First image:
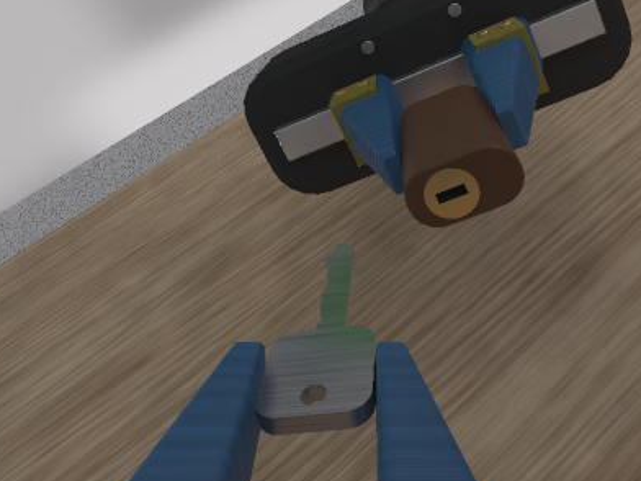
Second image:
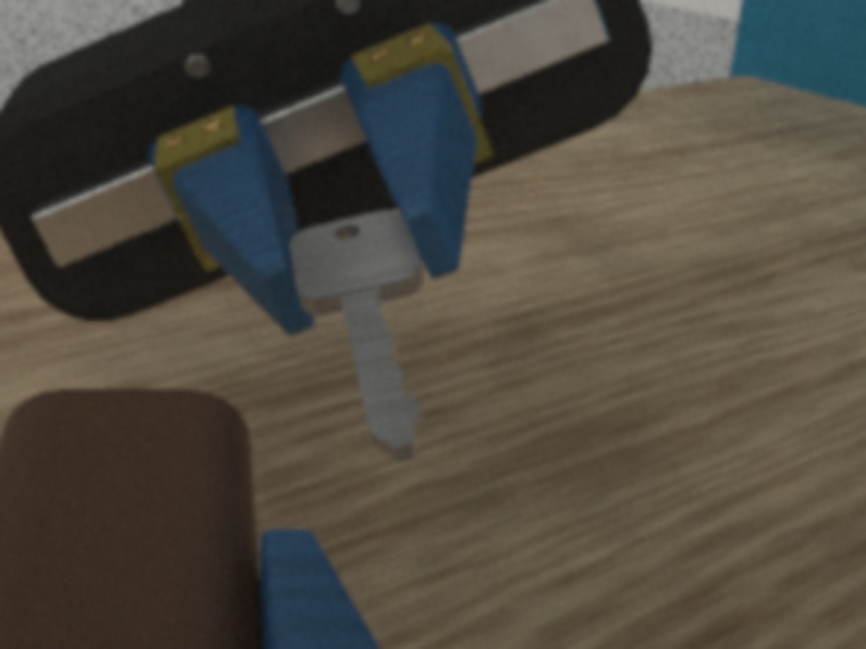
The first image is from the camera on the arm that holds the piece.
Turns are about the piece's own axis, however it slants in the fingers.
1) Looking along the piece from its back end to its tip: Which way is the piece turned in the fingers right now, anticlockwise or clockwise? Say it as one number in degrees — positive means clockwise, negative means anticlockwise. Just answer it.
-9
